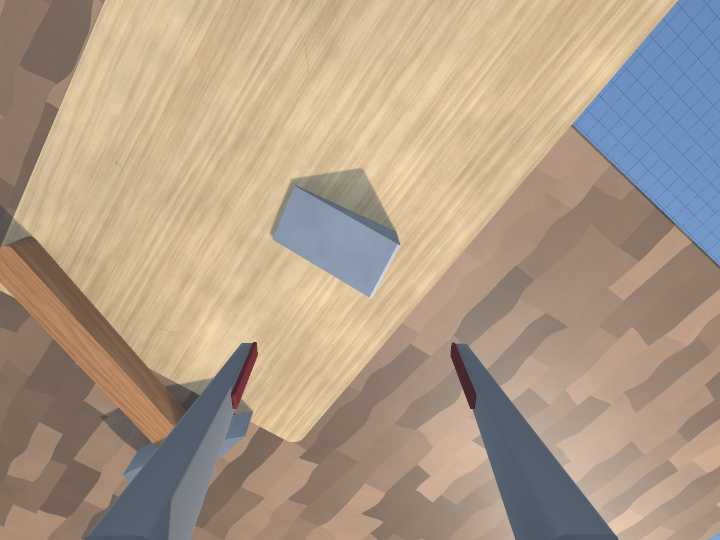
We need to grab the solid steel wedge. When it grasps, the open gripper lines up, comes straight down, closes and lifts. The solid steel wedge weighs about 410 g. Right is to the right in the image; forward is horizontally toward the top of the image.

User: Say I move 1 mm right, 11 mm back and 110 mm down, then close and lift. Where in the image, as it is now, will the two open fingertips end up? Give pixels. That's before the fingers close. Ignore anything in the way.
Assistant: (297, 272) and (416, 273)

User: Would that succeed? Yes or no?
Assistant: No
